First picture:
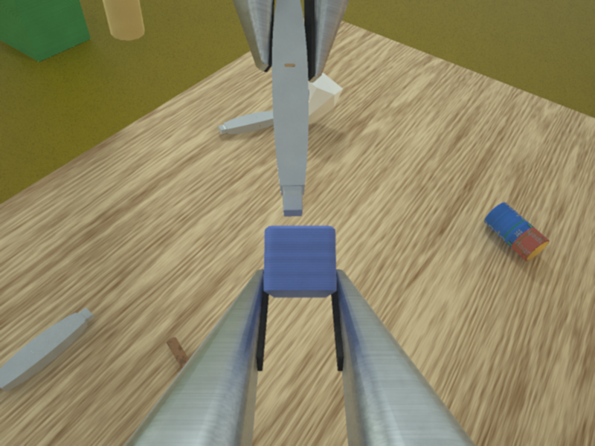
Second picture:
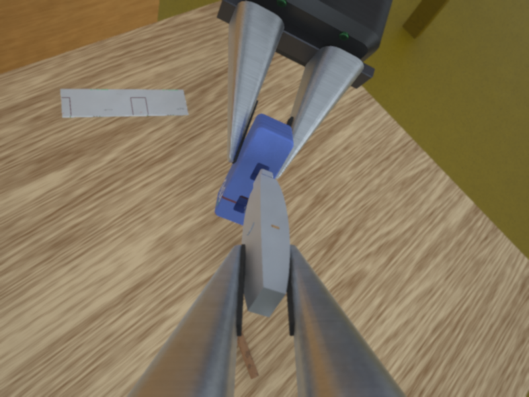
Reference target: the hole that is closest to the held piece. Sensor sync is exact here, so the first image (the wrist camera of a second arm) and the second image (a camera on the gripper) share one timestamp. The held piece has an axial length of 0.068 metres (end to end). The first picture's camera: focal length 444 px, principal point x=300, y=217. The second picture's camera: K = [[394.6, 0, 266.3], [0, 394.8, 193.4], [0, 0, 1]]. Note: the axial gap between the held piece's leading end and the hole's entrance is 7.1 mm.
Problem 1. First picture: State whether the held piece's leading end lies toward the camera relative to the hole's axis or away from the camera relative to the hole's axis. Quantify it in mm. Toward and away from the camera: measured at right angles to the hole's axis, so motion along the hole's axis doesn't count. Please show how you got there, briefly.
The first picture: tip at x=292, y=213, hole at x=295, y=238
The second picture: tip at x=262, y=178, hole at x=259, y=172
Let g be the gap along the axis, d the offset away from the first picture's camera, and s the offset to the right in the first picture
s ≈ -0.8 mm
In the first picture it looks 7.3 mm out along the axis: 0.99 g - 0.17 d = 7.3
In the second picture it looks 2.3 mm out along the axis: 0.5 g + 0.8 d - 0.34 s = 2.3
Solving: g = 7.1 mm, d = -1.9 mm
Answer: 1.9 mm toward
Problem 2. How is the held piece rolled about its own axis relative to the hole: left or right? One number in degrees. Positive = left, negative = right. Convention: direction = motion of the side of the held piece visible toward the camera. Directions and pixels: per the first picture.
-1
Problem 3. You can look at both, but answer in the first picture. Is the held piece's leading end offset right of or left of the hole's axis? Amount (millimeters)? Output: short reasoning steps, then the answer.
Tip at x=292, y=213, hole at x=295, y=238
Gap along the axis ≈ 7.1 mm
Pushed straight in, it lands at x=292, y=237
Its miss has a component of 2.9 px left
Scale that way ≈ 3.45 px/mm
Offset = 2.9 / 3.45 = 0.8 mm
Answer: 0.8 mm left
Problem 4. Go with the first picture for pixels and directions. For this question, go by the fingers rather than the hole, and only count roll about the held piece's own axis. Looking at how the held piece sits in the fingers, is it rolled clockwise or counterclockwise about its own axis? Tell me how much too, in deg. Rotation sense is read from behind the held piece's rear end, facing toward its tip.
25° clockwise
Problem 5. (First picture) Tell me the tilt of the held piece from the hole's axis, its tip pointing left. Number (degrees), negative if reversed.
-1
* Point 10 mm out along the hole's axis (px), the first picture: x=295, y=205
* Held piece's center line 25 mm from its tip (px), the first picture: x=291, y=132
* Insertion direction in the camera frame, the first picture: [0.00, 0.98, -0.21]
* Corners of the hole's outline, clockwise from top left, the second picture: x=257, y=162, x=270, y=167, x=261, y=183, x=249, y=178
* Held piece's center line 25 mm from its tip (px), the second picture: x=263, y=213
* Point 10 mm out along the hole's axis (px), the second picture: x=259, y=184
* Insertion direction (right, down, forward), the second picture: [0.00, -0.55, 0.84]
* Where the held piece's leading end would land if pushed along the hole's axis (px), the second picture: x=263, y=170
